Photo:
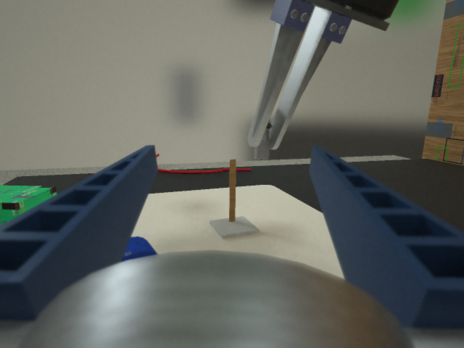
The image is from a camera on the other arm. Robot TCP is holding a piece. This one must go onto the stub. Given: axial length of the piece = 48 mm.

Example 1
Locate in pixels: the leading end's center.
(261, 158)
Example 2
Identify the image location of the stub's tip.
(232, 159)
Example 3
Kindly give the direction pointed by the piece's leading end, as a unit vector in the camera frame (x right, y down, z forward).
[-0.03, 0.98, 0.22]
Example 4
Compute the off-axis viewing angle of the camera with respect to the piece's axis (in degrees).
80.5°
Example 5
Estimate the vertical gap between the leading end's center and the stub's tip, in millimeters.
3.1 mm
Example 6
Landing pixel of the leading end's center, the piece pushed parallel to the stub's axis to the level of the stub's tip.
(261, 162)
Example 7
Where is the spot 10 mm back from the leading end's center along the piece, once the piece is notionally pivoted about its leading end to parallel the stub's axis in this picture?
(261, 147)
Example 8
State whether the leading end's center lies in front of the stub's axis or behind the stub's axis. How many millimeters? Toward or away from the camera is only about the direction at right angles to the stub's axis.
Can't tell exactly from this view: somewhere between 22.0 mm in front and 1.0 mm in front. A closer look or another angle would help.
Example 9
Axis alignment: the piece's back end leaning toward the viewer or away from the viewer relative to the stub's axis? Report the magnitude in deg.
away, 0.4°
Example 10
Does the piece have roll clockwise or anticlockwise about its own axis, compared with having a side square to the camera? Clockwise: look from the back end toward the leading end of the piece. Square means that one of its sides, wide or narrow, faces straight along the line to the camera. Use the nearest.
anticlockwise
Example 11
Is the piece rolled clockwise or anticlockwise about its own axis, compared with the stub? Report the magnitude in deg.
Unclear from this view: probably between 9.0° clockwise and 26.0° anticlockwise. A closer look or another angle would help.
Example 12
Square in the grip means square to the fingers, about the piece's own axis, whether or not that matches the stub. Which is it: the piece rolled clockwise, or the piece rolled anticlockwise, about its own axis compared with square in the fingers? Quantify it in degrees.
Can't tell exactly from this view: probably between 28.0° clockwise and 7.0° anticlockwise. I'd look again from closer, or from another side.
